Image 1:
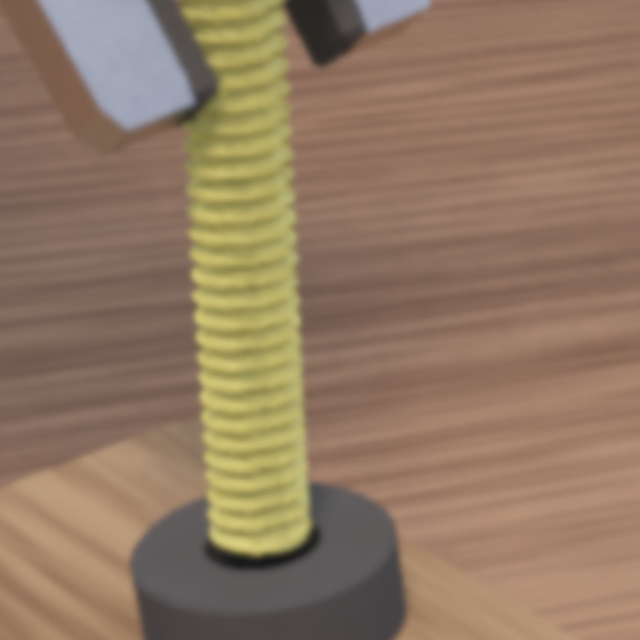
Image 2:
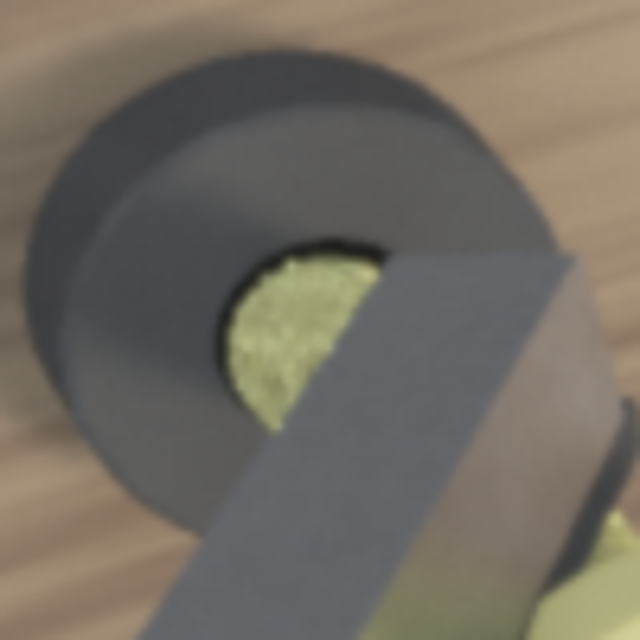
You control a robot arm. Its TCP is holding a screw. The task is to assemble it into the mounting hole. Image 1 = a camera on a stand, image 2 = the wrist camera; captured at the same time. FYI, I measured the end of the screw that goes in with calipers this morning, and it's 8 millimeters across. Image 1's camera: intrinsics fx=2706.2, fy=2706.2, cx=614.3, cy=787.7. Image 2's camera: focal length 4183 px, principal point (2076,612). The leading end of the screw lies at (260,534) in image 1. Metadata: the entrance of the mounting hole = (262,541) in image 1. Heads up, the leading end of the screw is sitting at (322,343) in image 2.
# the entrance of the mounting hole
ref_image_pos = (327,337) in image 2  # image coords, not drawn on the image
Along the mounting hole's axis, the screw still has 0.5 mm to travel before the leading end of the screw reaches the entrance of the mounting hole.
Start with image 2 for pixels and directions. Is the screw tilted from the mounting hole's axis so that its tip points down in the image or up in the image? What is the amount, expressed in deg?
Down, 6°
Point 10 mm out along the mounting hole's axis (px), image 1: (244,426)
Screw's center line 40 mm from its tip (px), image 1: (230,21)
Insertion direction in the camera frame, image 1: [0.07, 0.83, 0.56]
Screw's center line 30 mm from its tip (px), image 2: (525,571)
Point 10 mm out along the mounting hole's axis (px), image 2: (394,428)
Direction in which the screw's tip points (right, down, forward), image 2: [-0.57, -0.33, 0.75]
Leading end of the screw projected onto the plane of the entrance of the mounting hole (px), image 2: (319,339)
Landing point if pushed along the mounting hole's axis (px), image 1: (261,540)

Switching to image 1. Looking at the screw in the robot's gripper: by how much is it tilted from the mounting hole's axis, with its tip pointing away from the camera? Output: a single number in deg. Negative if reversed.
-2

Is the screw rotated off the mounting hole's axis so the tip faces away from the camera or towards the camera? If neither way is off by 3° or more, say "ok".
ok
